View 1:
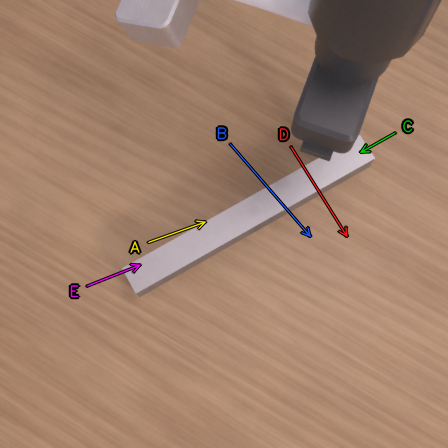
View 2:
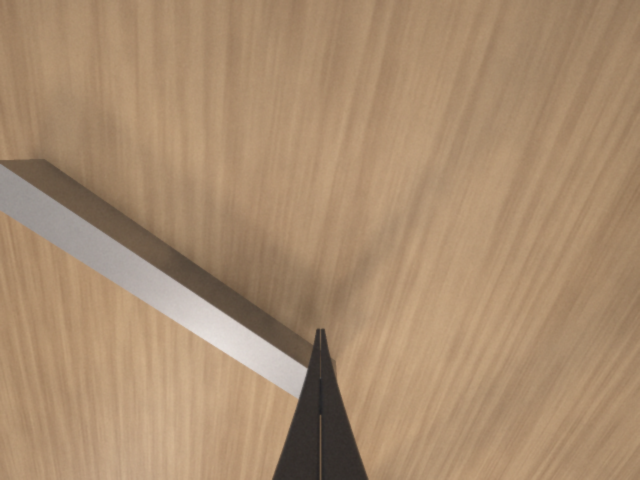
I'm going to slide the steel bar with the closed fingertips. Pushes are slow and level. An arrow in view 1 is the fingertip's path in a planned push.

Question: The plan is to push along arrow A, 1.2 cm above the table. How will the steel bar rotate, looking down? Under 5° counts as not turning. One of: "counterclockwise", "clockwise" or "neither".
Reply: neither
